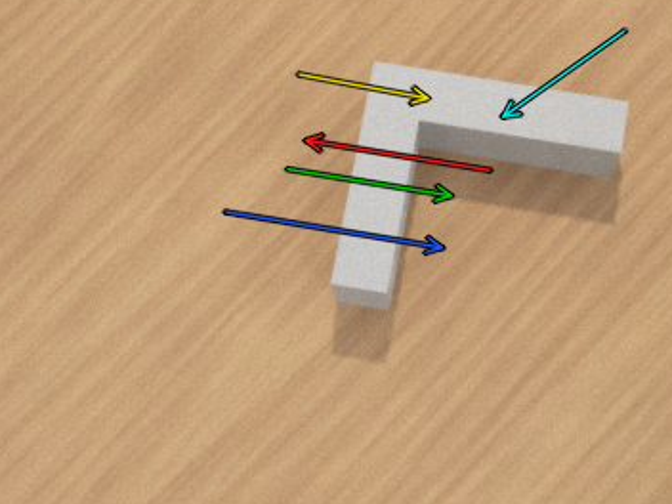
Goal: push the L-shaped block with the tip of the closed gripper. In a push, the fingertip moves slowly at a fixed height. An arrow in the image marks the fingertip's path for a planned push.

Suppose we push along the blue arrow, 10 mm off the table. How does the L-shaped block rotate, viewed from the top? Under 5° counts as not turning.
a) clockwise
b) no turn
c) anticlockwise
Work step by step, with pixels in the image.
The push goes from (225, 212) to (441, 247).
In the image, it goes mostly right.
The center of mass is at (446, 158).
The push's line passes below the center of mass.
Pushing right, below the center of mass, turns it counterclockwise.
Answer: c
